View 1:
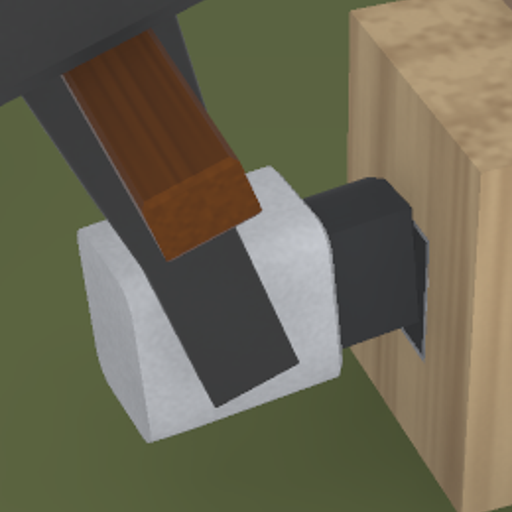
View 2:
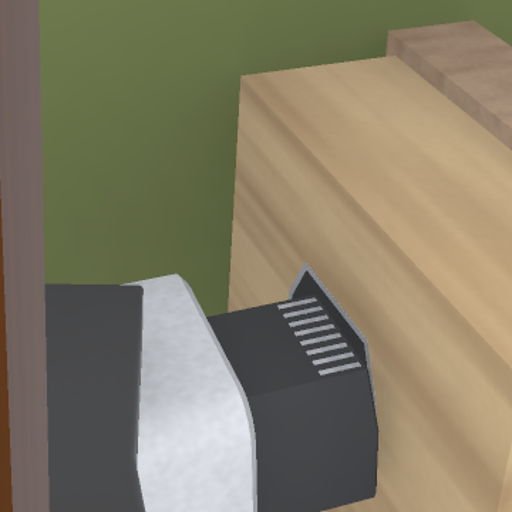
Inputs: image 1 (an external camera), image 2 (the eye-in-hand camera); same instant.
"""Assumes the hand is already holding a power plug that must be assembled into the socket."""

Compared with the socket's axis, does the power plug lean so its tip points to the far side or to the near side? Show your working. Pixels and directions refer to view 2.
If it were straight, the power plug would be seen about 67° from end-on
It's seen about 72° from end-on
Its rear end leans 72 - 67 = 5° to the far side, so its tip points to the near side
Final answer: near side

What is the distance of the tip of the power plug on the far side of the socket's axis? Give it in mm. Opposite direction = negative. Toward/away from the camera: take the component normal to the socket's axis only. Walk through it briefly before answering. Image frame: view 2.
View 2: tip at (341, 383), socket at (328, 357)
View 1: tip at (394, 240), socket at (404, 272)
Let g be the gap along the axis, d the offset away from view 2's camera, and s the offset downward in view 2
s ≈ 2.4 mm
In view 2 it looks -0.5 mm out along the axis: 0.92 g + 0.39 d = -0.5
In view 1 it looks -3.9 mm across the axis (down is positive): 1.0 d - 0.06 s = -3.9
Solving: g = 1.0 mm, d = -3.8 mm
Final answer: -3.8

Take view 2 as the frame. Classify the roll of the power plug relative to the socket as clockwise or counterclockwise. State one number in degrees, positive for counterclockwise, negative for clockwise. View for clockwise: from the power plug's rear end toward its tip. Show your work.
Across its tip, its midline runs from (340, 434) to (342, 329)
Matched to the socket, that would run from (338, 432) to (343, 331)
So it's rolled about 3° counterclockwise
Final answer: 3

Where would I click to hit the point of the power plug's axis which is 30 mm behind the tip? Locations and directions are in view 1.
(155, 322)

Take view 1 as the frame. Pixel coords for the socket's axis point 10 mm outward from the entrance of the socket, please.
(325, 291)

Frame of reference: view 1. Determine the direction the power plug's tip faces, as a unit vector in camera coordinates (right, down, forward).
[0.90, -0.30, 0.31]

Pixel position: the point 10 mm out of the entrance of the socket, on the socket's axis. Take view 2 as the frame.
(226, 381)

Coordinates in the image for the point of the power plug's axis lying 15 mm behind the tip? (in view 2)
(173, 422)

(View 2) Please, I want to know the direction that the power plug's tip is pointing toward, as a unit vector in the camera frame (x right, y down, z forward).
[0.95, -0.16, 0.28]

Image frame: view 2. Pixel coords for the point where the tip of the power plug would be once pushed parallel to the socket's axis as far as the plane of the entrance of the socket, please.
(351, 380)

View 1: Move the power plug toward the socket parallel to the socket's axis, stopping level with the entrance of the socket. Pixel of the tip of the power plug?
(402, 238)

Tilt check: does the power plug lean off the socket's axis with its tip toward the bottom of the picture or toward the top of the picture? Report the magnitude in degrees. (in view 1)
up, 5°

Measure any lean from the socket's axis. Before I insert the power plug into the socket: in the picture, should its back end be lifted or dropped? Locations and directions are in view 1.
Lifted
